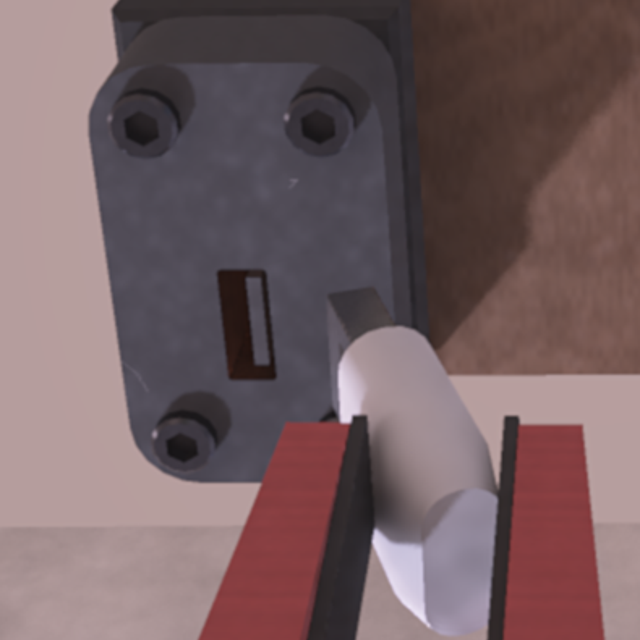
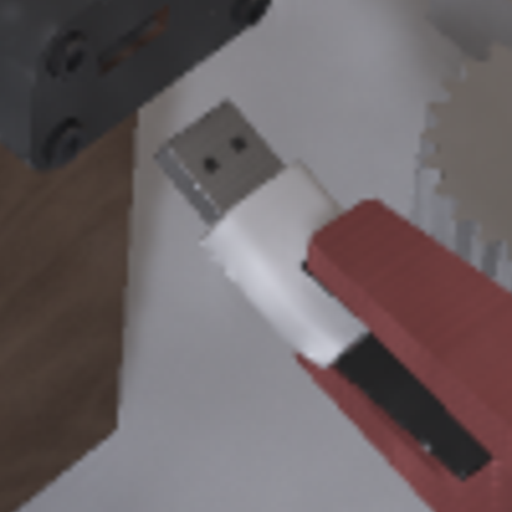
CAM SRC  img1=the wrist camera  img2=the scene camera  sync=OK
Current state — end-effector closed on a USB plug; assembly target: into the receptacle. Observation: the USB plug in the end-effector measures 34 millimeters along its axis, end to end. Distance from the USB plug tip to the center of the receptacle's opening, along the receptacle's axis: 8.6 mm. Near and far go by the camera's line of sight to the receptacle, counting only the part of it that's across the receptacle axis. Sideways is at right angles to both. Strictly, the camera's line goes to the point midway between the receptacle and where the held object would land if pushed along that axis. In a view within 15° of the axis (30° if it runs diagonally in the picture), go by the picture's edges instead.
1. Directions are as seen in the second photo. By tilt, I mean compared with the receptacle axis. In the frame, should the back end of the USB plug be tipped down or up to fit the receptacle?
up
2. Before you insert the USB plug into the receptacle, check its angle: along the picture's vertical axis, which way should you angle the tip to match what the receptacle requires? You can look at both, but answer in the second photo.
Down
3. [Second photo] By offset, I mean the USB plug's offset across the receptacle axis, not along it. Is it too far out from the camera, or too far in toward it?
Too far out from the camera, 10.9 mm.
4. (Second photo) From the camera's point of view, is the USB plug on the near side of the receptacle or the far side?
The far side.
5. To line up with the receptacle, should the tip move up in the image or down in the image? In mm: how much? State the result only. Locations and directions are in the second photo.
up, 4.4 mm
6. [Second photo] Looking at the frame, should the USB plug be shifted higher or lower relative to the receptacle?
Higher
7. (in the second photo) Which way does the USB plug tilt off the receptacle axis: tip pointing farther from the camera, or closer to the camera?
closer
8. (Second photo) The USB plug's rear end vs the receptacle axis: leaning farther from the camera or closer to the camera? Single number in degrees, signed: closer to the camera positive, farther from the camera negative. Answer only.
-17
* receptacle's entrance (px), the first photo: (247, 325)
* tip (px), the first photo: (352, 346)
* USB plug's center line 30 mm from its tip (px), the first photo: (447, 531)
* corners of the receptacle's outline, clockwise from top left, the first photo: (215, 269), (266, 269), (277, 380), (228, 380)
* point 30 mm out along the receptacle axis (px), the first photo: (181, 504)
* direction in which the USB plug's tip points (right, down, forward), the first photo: [-0.35, -0.41, 0.84]
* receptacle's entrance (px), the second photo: (133, 40)
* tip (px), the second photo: (190, 127)
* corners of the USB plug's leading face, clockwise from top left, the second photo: (163, 143), (229, 96), (218, 112), (152, 159)
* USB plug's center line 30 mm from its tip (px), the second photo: (341, 309)
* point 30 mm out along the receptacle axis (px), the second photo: (305, 171)
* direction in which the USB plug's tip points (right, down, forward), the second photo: [-0.65, -0.72, 0.25]
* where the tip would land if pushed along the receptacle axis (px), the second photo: (143, 91)
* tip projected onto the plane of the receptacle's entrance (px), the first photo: (364, 301)
